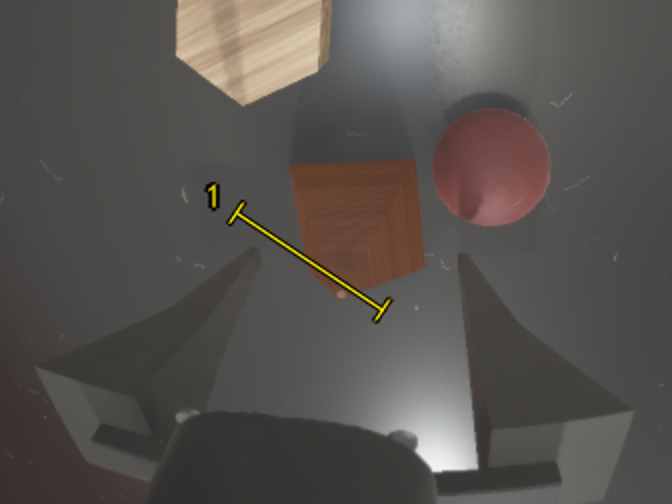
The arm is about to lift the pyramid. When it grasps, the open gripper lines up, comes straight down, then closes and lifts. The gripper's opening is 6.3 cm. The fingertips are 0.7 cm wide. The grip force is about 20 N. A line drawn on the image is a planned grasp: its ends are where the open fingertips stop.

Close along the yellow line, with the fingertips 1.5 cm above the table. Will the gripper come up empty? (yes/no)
yes
